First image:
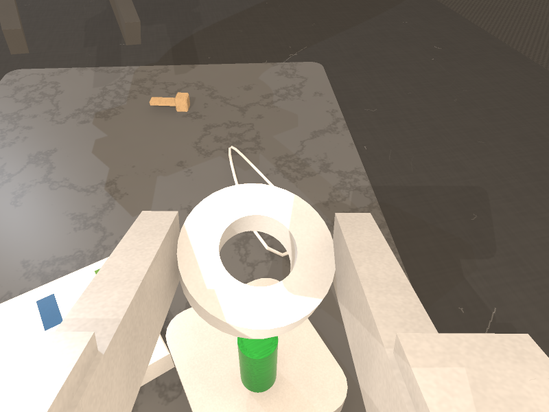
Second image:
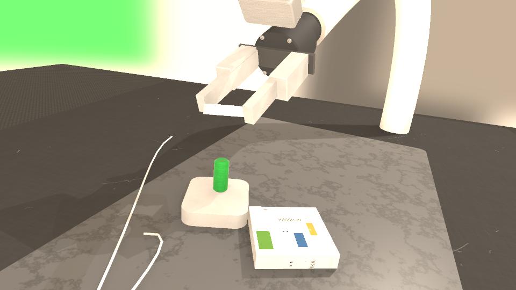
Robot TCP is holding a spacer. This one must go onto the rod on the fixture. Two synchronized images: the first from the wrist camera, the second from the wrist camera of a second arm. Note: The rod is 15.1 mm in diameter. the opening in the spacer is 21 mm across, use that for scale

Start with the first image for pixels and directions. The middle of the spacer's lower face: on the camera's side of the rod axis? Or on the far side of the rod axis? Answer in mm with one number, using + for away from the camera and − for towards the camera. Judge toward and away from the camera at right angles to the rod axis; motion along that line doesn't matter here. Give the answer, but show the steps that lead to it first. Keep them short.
The first image: bottom at (254, 263), rod at (257, 336)
The second image: bottom at (225, 115), rod at (221, 159)
Let g be the gap along the axis, d the offset away from the first image's camera, and s the offset to the right in the first image
s ≈ -0.4 mm
In the first image it looks 19.9 mm out along the axis: 0.47 g + 0.88 d = 19.9
In the second image it looks 42.1 mm out along the axis: 0.91 g - 0.36 d + 0.2 s = 42.1
Solving: g = 45.7 mm, d = -1.8 mm
=> -1.8
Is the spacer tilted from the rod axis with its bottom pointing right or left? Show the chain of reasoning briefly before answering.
Bottom at (254, 263)
10 mm back along its center line: (258, 248)
If it were straight, that would be at (253, 240)
The difference has a component of 4.8 px right
At about 3.76 px/mm, that's 4.8 / 3.76 = 1.3 mm
Its rear end leans asin(1.3 / 10) = 7° that way, so its bottom points left
=> left
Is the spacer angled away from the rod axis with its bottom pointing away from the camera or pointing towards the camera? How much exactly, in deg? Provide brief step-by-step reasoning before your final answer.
Bottom at (254, 263)
10 mm back along its center line: (258, 248)
If it were straight, that would be at (253, 240)
The difference has a component of 7.1 px towards the camera
At about 2.87 px/mm, that's 7.1 / 2.87 = 2.5 mm
Its rear end leans asin(2.5 / 10) = 14° that way, so its bottom points away from the camera
=> 14 degrees away
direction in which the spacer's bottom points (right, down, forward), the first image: [-0.16, 0.52, 0.84]
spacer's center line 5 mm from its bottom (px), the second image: (226, 110)
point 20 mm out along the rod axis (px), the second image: (222, 141)
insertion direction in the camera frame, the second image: [-0.09, 0.93, 0.36]
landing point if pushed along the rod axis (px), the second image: (223, 159)
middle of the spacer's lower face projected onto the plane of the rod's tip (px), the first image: (256, 341)
